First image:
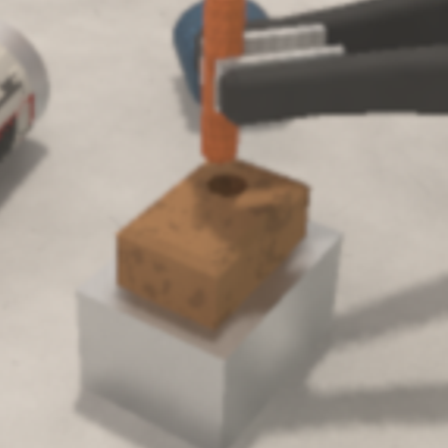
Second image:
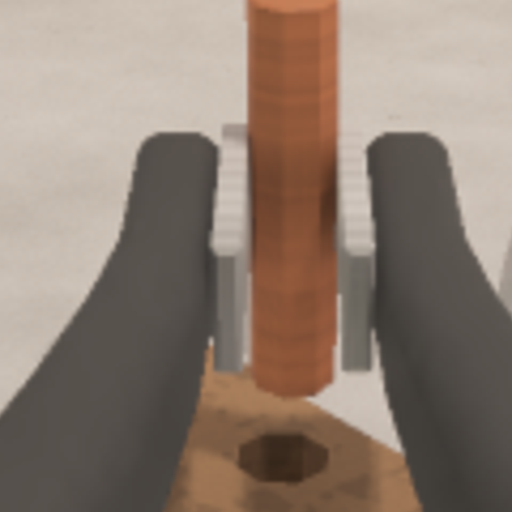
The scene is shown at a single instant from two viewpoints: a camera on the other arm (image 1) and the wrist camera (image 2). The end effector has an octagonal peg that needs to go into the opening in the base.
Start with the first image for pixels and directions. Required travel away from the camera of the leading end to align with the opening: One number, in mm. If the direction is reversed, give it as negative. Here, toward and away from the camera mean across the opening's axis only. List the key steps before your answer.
The first image: leading end at [219, 154], opening at [227, 185]
The second image: leading end at [292, 379], opening at [282, 457]
Let g be the gap along the axis, d the offset away from the first image's camera, and s the offset to the right in the first image
s ≈ -1.9 mm
In the first image it looks 5.7 mm out along the axis: 0.83 g + 0.56 d = 5.7
In the second image it looks 0.9 mm across the axis (right is positive): 0.95 d - 0.32 s = 0.9
Solving: g = 6.7 mm, d = 0.3 mm
Answer: -0.3
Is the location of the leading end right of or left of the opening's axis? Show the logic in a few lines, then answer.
Leading end at [219, 154], opening at [227, 185]
Gap along the axis ≈ 6.6 mm
Pushed straight in, it lands at [218, 183]
Its miss has a component of 9.8 px left
Scale that way ≈ 5.19 px/mm
Offset = 9.8 / 5.19 = 1.9 mm
Answer: left
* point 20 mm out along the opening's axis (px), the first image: [232, 94]
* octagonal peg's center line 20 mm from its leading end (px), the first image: [223, 60]
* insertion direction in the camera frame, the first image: [0.00, 0.84, 0.55]
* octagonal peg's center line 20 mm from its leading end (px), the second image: [292, 159]
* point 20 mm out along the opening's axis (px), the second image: [281, 244]
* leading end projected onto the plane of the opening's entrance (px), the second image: [292, 446]
